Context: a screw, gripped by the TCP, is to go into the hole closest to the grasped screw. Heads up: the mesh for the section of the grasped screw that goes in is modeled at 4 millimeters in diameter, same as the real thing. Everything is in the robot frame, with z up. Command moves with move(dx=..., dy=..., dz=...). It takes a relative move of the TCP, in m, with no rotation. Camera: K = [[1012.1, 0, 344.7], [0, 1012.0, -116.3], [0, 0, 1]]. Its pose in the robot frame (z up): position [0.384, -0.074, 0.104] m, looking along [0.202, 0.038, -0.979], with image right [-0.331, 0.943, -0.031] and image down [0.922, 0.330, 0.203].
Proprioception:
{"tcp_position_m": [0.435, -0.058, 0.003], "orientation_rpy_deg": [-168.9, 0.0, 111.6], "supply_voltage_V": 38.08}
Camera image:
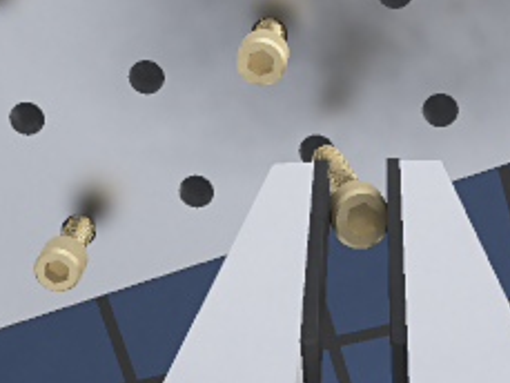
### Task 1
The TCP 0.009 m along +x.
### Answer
move(dx=0.009, dy=0.000, dz=0.000)

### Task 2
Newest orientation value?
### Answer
[-168.9, 0.0, 111.6]
